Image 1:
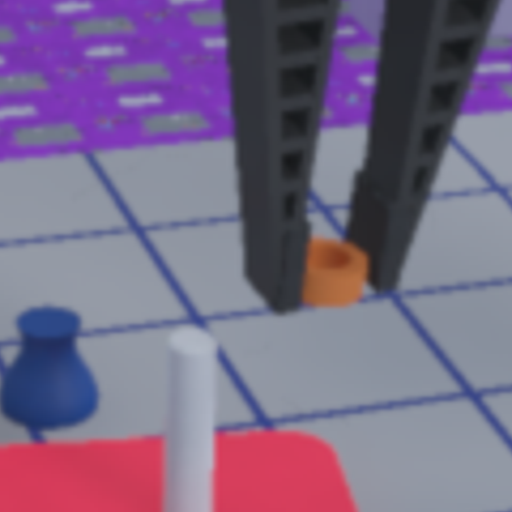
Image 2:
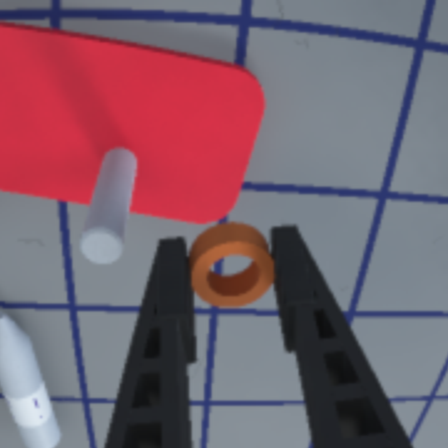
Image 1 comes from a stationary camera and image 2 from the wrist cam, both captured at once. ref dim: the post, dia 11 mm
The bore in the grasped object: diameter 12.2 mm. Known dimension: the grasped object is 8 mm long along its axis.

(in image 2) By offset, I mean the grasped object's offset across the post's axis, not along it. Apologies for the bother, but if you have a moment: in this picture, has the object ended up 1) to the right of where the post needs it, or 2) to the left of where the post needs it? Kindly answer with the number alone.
1

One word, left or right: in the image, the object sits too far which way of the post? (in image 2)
right
